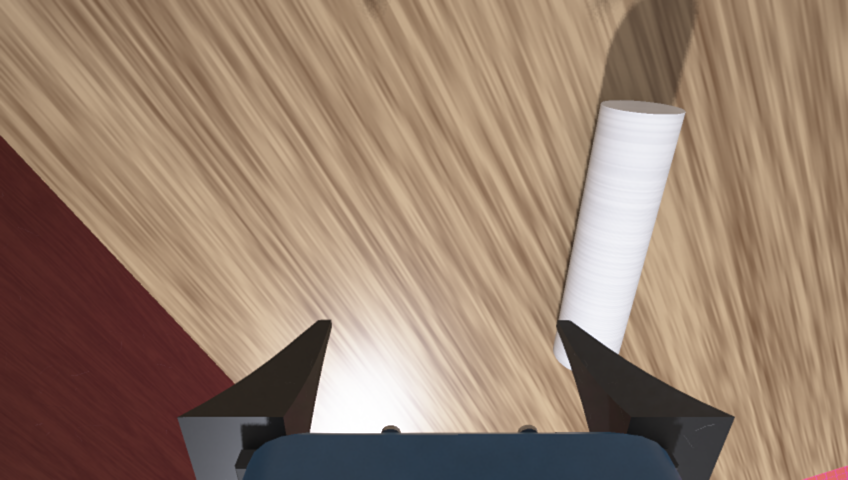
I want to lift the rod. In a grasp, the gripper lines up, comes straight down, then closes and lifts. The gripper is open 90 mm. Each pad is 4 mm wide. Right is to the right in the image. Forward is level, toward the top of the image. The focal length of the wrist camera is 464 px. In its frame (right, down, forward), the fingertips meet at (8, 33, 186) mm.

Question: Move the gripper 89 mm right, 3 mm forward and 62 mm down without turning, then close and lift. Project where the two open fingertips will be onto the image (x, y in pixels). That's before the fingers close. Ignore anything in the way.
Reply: (523, 244) and (695, 245)

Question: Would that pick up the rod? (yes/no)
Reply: yes
